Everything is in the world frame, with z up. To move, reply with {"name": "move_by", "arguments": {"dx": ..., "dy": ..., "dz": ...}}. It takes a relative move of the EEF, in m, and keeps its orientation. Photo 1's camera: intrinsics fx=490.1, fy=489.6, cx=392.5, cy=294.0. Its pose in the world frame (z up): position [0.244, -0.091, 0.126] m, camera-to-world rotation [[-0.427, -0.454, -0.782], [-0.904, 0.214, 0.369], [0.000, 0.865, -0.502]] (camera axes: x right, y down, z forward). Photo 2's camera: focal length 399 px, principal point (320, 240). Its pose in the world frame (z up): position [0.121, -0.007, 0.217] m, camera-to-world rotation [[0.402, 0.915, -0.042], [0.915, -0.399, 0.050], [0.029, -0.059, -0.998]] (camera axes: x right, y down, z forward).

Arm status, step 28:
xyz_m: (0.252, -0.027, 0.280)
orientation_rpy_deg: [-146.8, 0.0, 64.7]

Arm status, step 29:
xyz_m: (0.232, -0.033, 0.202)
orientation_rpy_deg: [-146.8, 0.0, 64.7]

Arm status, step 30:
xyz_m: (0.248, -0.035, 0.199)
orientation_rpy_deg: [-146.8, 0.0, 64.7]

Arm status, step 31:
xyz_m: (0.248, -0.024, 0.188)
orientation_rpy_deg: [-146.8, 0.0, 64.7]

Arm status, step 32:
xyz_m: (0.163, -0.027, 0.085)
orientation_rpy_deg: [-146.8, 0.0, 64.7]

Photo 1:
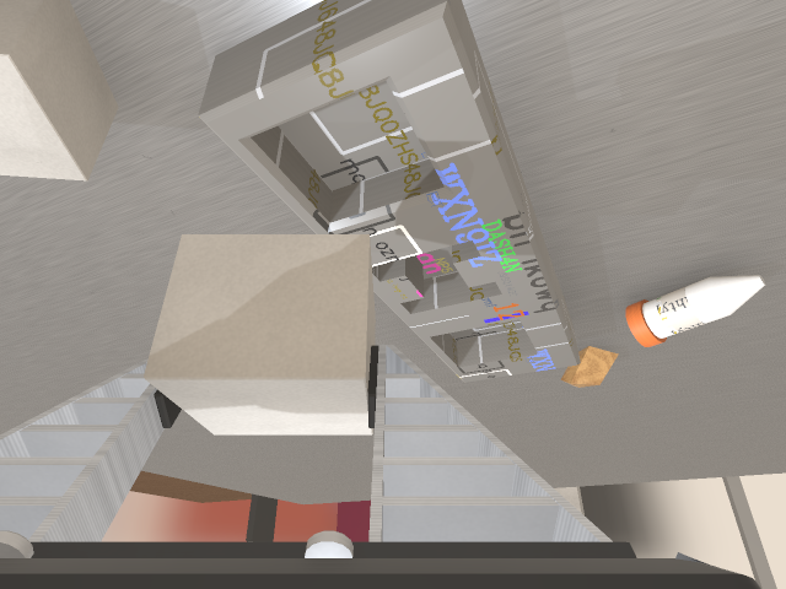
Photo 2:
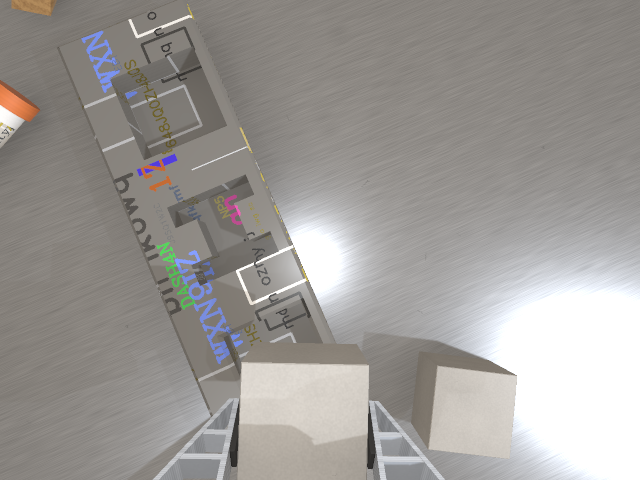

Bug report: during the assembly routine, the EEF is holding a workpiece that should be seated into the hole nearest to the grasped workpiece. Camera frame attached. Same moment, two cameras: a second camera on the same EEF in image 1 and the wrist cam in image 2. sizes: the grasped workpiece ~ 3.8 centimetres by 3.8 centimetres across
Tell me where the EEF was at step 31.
(0.248, -0.024, 0.188)
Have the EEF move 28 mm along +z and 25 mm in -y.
{"name": "move_by", "arguments": {"dx": 0.000, "dy": -0.025, "dz": 0.028}}
